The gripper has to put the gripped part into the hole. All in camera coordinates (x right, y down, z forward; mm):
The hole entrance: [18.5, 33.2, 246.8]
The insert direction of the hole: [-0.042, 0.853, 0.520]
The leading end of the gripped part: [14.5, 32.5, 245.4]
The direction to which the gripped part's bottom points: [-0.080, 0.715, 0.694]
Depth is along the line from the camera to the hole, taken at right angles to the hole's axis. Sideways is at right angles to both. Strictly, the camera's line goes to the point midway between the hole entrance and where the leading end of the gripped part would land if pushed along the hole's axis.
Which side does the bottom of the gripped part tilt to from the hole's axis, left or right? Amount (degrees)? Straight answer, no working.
3.7° left

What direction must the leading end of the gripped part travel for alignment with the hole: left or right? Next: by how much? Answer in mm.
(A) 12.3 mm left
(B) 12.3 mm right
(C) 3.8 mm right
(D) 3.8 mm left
C

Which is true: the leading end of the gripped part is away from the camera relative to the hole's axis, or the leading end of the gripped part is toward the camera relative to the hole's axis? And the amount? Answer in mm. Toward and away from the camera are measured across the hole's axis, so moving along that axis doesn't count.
1.3 mm toward

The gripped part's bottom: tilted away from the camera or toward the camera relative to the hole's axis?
Away
